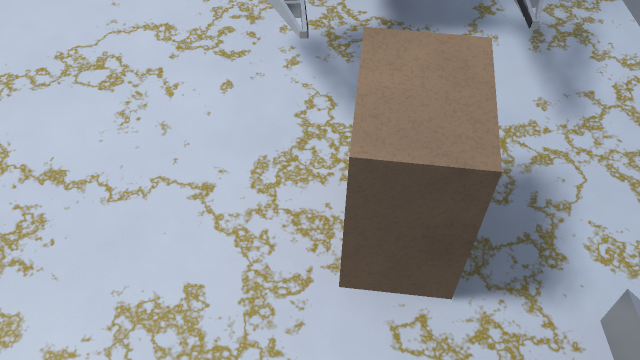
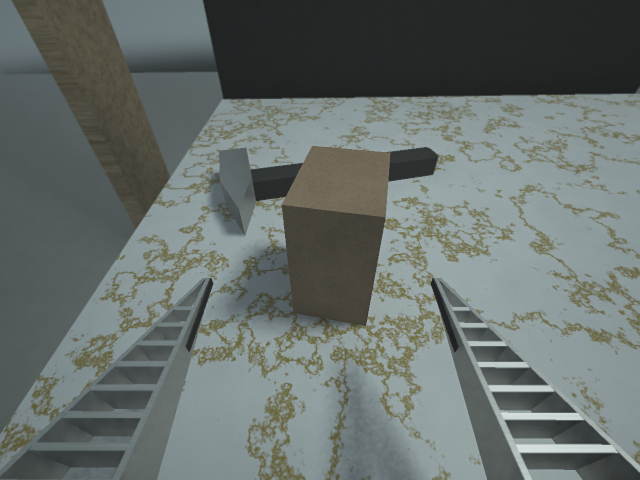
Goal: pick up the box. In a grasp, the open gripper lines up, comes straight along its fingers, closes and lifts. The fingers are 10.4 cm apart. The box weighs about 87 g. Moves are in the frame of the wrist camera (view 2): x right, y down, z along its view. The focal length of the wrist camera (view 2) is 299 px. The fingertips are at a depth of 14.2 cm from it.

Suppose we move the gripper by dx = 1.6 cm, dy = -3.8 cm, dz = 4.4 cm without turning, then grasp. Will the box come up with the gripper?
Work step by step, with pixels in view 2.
Open fingertips: (263, 209) and (429, 209)
Their height above the table: 7.3 cm
Way in: clear.
The fingers overlap it by 3.7 cm from their tips.
Width at the pads: 5.6 cm
Once gripped, the pads press on it head-on.
Weight: about 87 g
Center of mass: (339, 236)
The pads can hold that.
Answer: Yes

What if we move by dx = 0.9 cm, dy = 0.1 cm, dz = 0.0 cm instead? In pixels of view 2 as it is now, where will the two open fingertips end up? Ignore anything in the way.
(231, 282) and (450, 282)

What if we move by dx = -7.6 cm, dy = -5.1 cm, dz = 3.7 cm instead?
(107, 186) and (280, 186)

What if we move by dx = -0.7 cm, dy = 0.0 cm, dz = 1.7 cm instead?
(210, 276) and (406, 276)

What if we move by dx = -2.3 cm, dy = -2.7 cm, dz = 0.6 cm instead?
(169, 224) and (380, 224)
